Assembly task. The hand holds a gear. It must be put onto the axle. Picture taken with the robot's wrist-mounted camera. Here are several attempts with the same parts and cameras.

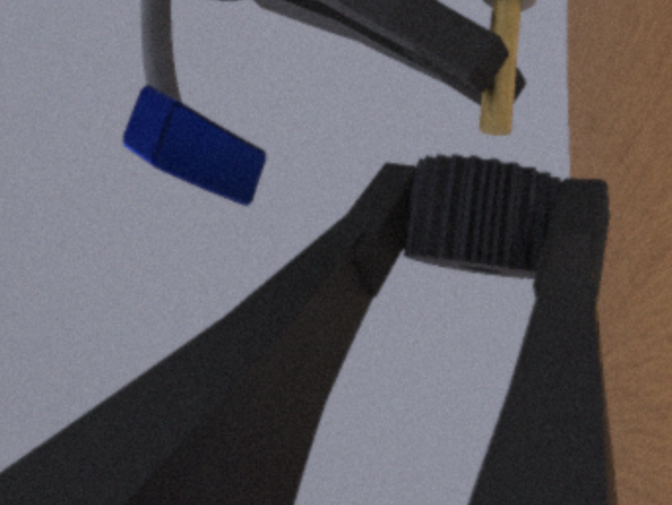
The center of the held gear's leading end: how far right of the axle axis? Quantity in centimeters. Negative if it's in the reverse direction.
-0.02

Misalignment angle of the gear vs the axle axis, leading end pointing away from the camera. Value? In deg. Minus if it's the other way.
1

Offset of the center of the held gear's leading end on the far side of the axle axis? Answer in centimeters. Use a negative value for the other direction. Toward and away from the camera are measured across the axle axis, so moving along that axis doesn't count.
0.25
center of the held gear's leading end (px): (491, 177)
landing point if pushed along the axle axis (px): (494, 134)

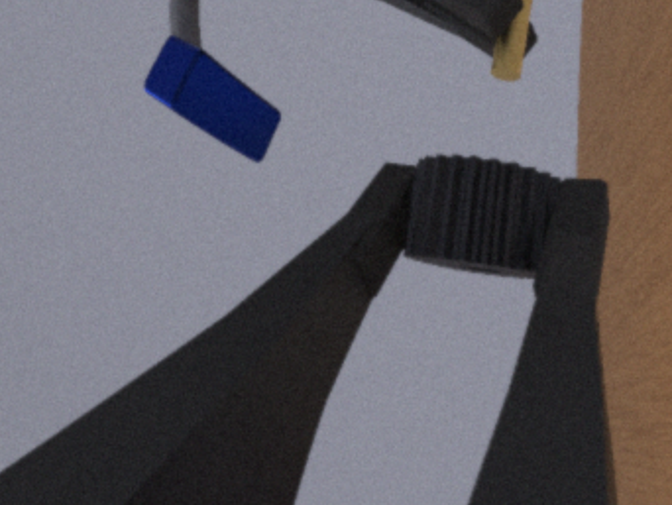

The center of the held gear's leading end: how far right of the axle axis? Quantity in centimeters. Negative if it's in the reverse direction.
0.00

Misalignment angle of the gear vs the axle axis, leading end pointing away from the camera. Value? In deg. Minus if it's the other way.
0

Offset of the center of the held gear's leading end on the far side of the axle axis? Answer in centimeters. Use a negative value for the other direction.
0.00
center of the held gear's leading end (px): (491, 177)
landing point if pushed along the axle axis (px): (505, 74)
